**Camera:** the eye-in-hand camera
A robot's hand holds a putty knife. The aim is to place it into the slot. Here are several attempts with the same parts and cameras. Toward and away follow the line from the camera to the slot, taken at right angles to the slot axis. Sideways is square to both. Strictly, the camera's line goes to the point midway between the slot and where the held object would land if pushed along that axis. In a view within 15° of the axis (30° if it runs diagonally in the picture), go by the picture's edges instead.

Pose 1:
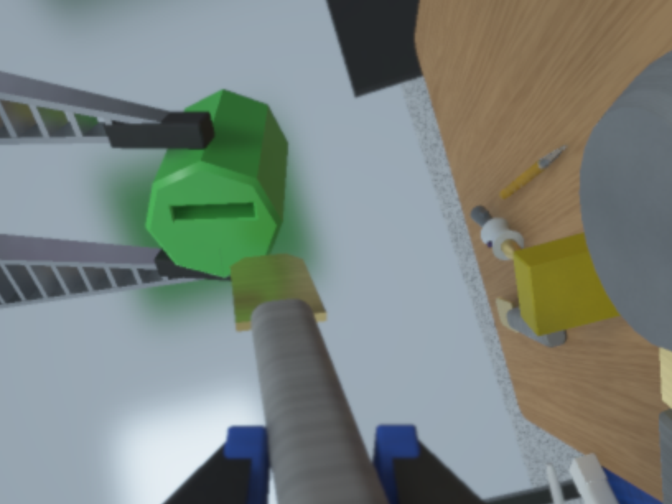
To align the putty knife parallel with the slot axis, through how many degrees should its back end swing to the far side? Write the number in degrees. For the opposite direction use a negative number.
19
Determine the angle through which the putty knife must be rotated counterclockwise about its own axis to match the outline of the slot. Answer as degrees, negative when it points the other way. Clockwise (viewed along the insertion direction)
1
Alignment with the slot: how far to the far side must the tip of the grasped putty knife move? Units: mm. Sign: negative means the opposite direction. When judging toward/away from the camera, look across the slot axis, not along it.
-10.4
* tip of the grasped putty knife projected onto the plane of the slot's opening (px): (265, 251)
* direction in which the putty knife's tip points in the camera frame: [-0.16, -0.44, 0.88]

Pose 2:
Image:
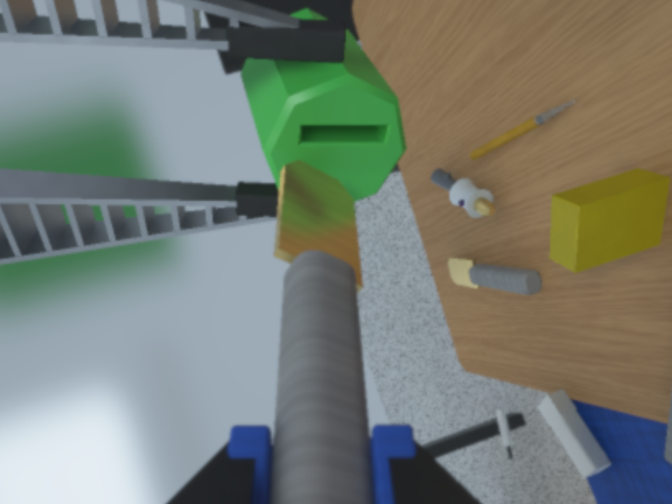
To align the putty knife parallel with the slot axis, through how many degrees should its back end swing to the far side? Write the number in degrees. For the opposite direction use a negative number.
7
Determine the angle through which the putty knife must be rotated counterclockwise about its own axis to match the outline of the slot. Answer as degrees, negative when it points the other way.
24
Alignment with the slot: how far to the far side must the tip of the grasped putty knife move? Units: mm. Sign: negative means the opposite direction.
-5.5
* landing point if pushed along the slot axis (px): (317, 168)
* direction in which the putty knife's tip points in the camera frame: [0.01, -0.69, 0.72]

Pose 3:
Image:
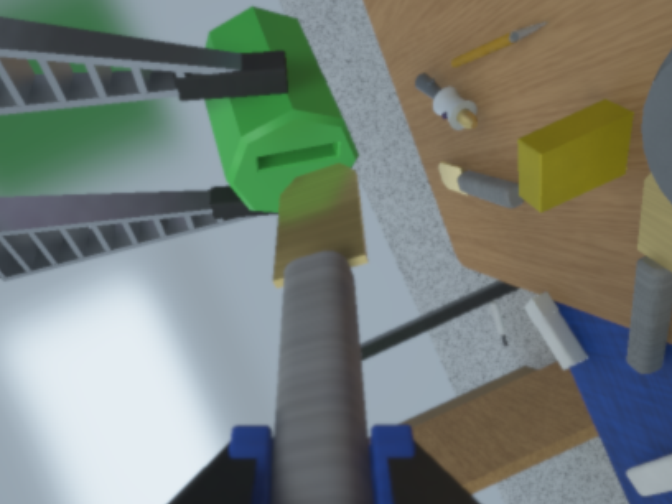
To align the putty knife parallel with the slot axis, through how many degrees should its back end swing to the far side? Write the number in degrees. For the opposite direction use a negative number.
19
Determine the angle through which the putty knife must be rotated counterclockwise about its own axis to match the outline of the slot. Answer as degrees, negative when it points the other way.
-19
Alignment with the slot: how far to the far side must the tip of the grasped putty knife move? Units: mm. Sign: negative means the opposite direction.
2.3
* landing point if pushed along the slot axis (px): (308, 147)
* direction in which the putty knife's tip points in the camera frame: [0.01, -0.69, 0.72]

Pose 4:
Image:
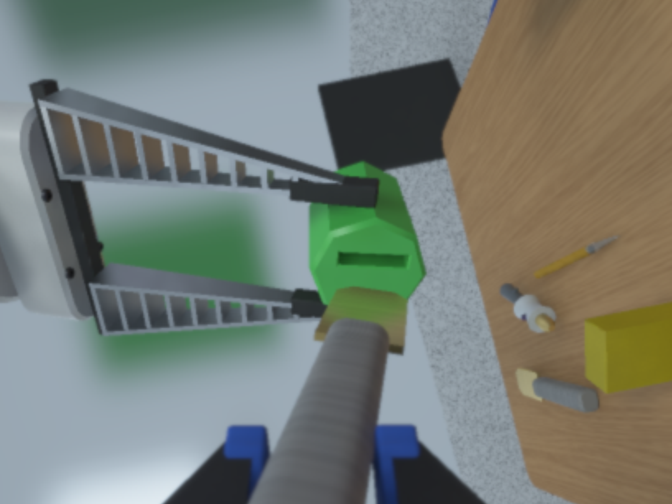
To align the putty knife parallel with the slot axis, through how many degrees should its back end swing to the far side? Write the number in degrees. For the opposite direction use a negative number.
19
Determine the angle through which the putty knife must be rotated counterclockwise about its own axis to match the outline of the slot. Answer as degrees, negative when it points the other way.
1
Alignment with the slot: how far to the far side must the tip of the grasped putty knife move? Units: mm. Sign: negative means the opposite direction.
1.5
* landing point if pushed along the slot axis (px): (367, 258)
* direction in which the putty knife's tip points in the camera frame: [0.20, -0.32, 0.93]

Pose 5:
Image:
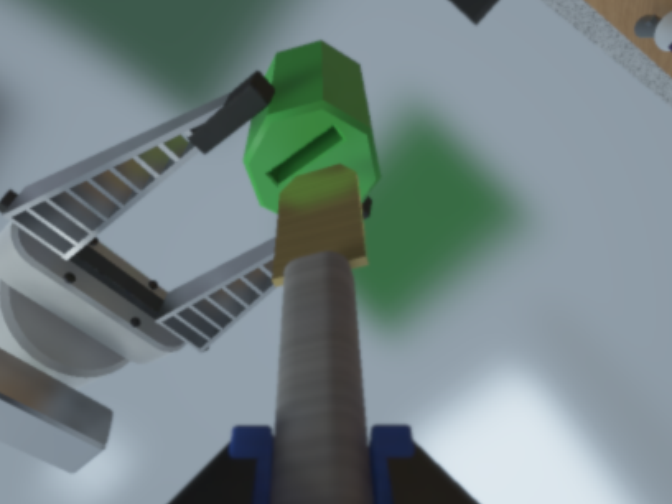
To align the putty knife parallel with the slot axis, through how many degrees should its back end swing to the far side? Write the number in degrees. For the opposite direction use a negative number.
0
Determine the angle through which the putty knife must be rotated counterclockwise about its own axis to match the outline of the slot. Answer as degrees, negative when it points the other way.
20
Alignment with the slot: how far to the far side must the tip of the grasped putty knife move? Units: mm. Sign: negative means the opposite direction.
-0.1
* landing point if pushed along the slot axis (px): (318, 157)
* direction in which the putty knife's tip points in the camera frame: [0.01, -0.69, 0.72]

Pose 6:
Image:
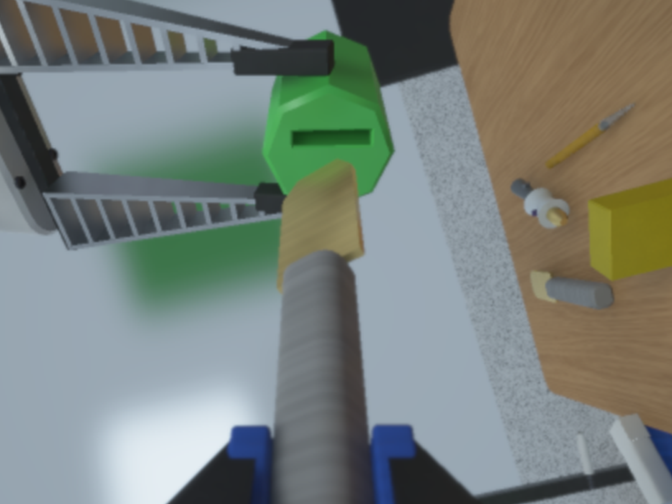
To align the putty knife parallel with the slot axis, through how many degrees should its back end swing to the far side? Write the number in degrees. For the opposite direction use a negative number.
0
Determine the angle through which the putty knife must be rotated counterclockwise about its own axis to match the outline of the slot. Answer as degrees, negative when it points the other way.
-31
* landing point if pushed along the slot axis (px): (317, 139)
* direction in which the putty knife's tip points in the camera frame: [0.01, -0.69, 0.72]

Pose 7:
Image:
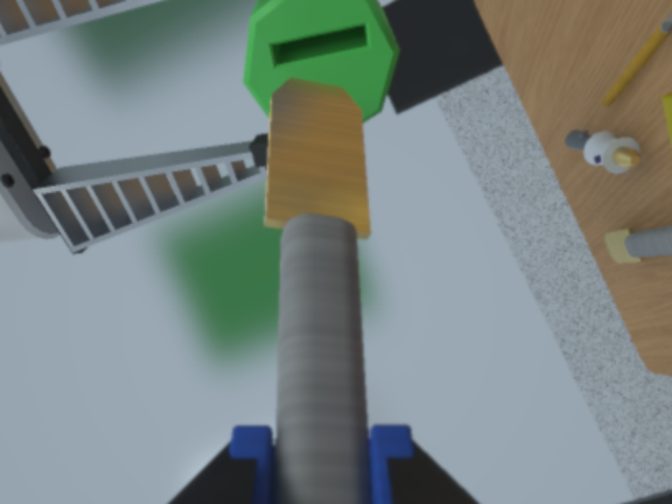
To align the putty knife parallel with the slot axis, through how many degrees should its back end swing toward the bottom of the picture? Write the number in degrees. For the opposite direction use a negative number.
-21
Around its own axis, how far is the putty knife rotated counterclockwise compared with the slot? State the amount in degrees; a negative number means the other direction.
-24
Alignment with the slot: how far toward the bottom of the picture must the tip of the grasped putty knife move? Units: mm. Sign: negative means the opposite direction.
-5.3
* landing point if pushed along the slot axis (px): (316, 68)
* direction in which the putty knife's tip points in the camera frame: [0.00, -0.87, 0.49]
